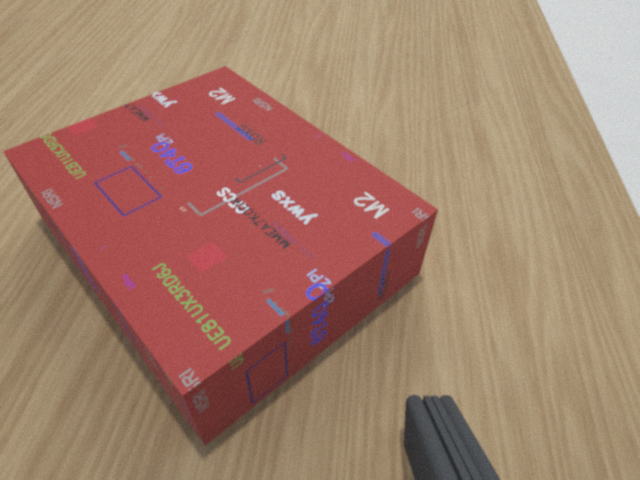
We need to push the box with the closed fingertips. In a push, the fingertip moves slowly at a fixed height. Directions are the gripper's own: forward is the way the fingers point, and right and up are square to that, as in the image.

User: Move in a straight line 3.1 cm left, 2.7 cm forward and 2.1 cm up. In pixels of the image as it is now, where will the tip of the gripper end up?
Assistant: (299, 302)

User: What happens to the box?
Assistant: It slides along with almost no turn.

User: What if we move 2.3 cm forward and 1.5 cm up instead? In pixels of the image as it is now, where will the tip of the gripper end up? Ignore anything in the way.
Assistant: (411, 328)
